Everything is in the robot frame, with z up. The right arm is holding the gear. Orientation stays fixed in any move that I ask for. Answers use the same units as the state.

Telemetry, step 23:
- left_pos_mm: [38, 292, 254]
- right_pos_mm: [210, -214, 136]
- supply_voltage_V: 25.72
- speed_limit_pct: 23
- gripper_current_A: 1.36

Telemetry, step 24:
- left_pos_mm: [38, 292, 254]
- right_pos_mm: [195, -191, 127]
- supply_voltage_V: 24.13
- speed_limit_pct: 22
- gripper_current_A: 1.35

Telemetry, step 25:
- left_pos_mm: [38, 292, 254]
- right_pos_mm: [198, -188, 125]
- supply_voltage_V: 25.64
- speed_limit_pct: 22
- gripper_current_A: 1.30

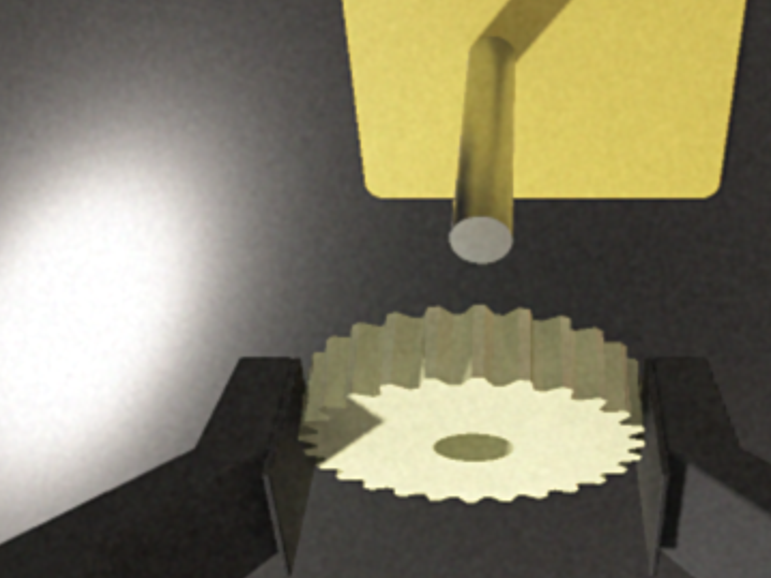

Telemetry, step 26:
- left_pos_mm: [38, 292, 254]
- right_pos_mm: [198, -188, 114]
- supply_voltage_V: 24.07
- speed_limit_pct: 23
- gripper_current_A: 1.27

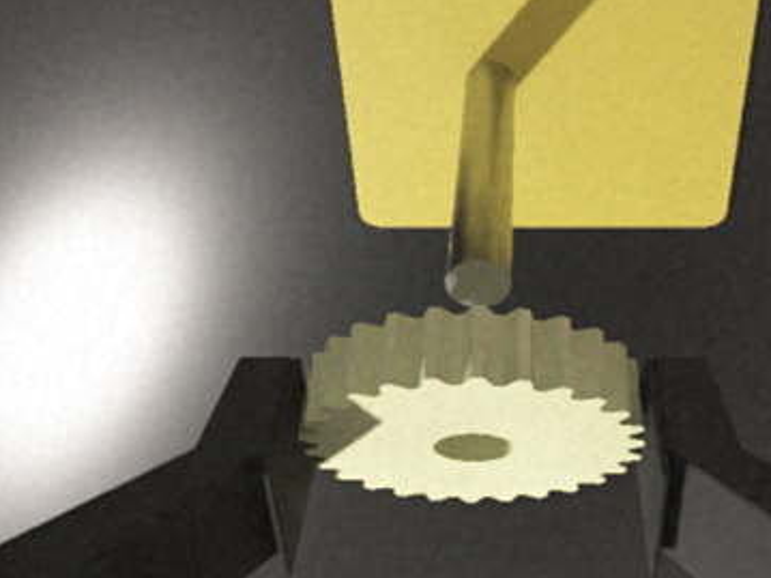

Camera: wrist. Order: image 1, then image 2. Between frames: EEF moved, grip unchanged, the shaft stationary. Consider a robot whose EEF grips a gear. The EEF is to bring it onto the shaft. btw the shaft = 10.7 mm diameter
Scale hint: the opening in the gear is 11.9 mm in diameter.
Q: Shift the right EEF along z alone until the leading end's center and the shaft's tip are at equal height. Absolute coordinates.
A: [198, -188, 97]

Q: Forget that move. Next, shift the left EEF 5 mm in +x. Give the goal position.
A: [43, 292, 254]
